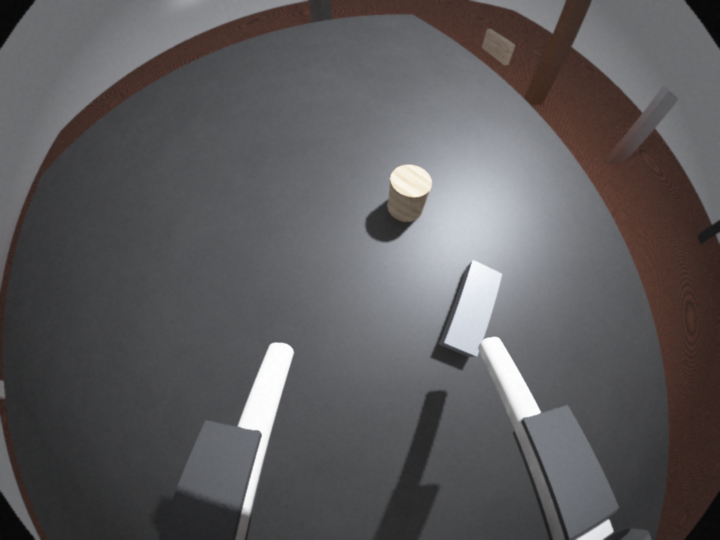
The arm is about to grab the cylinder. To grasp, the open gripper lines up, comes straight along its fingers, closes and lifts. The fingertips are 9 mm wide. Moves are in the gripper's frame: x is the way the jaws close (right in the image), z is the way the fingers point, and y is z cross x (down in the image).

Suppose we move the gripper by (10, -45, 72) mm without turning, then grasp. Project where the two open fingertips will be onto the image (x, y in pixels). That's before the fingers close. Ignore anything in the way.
(326, 214) and (461, 214)

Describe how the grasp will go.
The fingers miss it, and close on air.
